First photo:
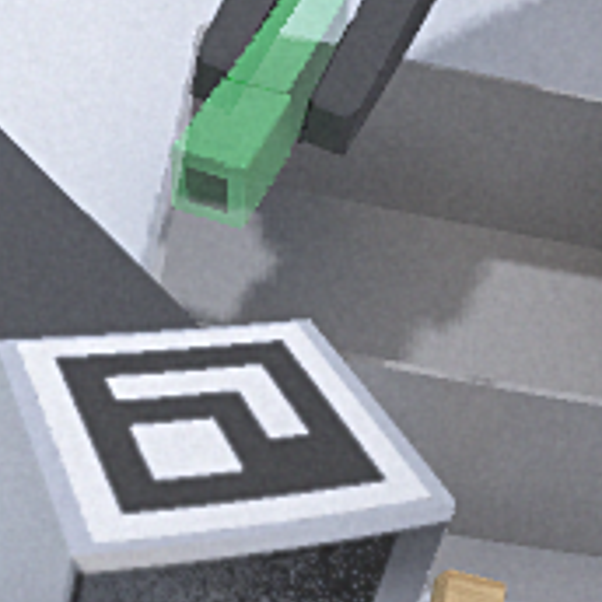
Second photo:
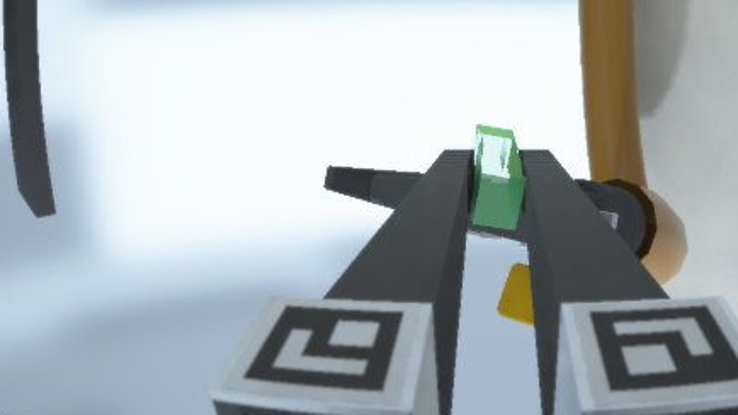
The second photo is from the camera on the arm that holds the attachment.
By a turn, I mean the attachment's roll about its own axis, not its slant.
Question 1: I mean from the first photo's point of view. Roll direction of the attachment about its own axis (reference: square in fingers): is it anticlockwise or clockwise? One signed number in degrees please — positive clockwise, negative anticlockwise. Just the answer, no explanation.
-11

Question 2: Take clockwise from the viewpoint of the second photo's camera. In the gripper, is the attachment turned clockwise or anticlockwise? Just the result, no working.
clockwise

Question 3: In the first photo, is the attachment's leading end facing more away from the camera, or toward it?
toward
